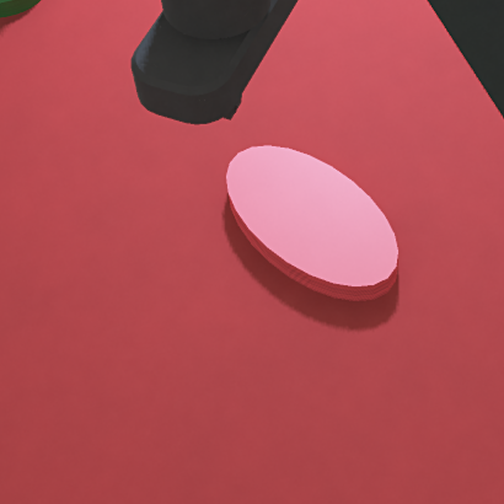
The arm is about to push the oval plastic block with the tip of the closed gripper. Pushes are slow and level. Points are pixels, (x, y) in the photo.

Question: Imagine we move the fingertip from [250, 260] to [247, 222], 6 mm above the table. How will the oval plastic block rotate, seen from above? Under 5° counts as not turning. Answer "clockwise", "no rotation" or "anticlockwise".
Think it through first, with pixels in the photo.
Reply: In the photo, it goes mostly up.
The center of mass is at [310, 220].
The push's line passes left of the center of mass.
Pushing up, left of the center of mass, turns it clockwise.
Answer: clockwise
